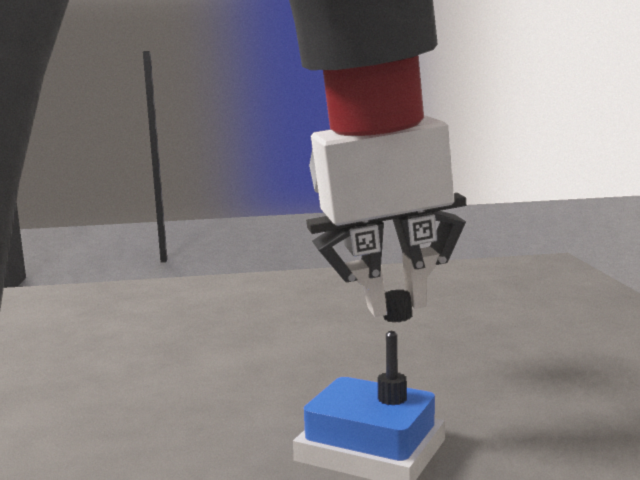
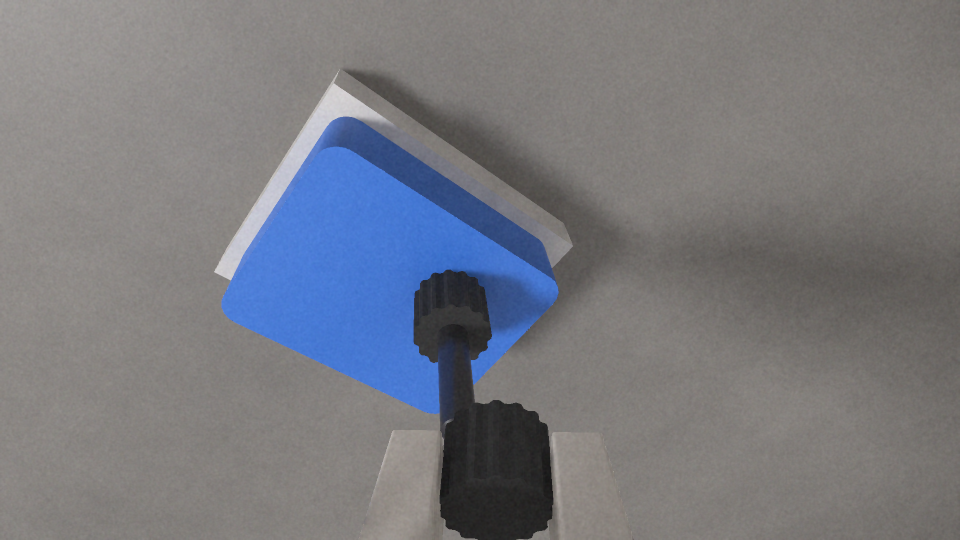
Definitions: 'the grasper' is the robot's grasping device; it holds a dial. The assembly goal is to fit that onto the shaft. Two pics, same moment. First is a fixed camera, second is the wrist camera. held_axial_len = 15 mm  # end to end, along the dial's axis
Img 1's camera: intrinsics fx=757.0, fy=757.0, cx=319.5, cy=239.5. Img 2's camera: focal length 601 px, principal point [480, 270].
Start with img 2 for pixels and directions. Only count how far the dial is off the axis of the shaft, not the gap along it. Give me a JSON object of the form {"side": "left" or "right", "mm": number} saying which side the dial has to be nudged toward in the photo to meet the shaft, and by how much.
{"side": "left", "mm": 6.9}
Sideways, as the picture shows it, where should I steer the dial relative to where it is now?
Further left
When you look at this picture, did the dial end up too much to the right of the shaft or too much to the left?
right
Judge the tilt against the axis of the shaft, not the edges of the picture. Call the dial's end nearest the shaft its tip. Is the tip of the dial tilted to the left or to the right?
The tip is tilted to the right.
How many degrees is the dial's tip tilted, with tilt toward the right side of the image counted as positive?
6°
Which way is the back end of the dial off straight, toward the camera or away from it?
Away from the camera, by 2°.
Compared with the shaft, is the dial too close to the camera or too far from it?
Too close
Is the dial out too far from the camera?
No
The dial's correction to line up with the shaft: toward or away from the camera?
Away
